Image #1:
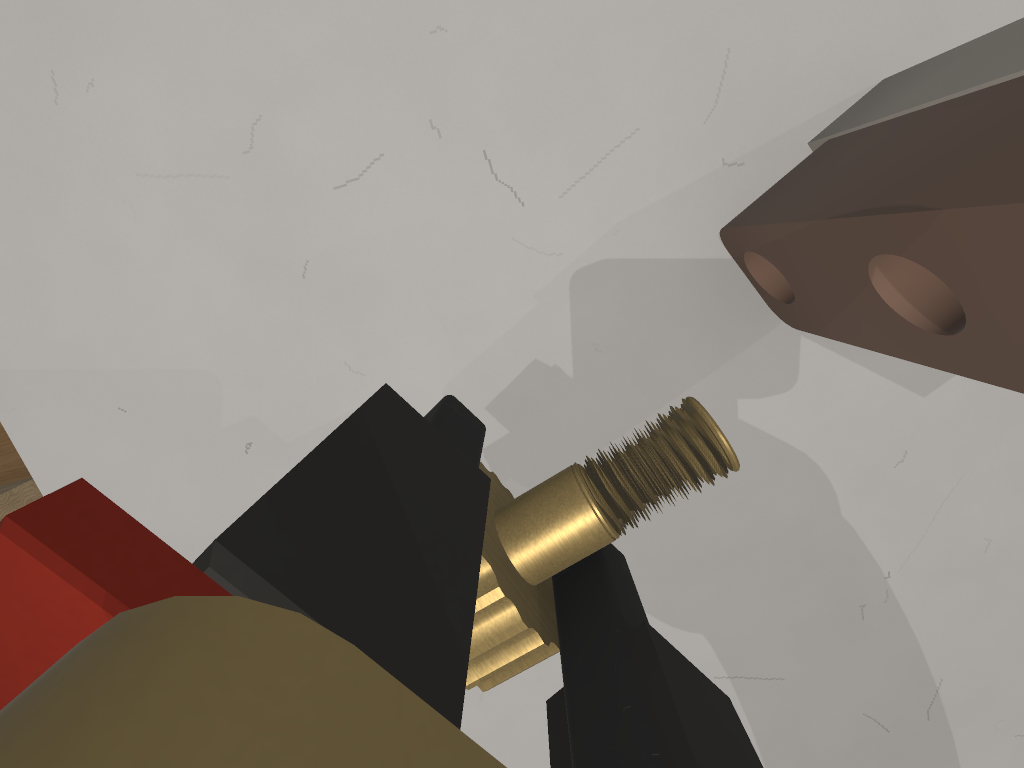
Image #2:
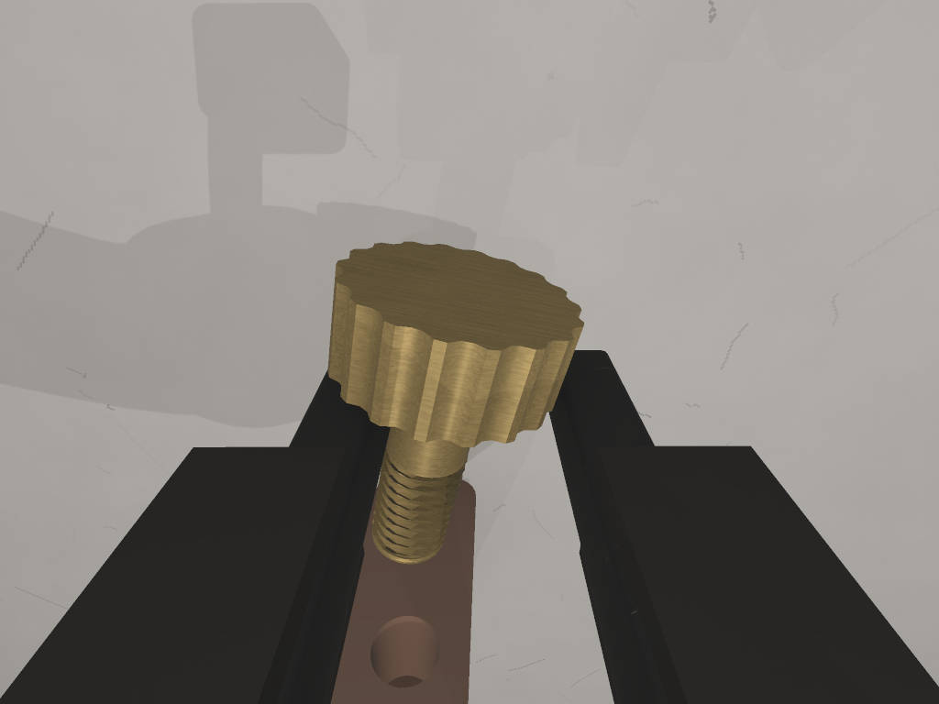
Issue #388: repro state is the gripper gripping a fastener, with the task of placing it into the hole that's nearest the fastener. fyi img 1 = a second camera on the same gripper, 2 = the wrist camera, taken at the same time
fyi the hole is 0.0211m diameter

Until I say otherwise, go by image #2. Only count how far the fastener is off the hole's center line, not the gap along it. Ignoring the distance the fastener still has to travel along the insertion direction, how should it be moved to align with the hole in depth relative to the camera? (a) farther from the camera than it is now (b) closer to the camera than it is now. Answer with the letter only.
b
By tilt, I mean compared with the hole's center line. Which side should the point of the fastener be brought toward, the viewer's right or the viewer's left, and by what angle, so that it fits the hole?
The viewer's right, 8°
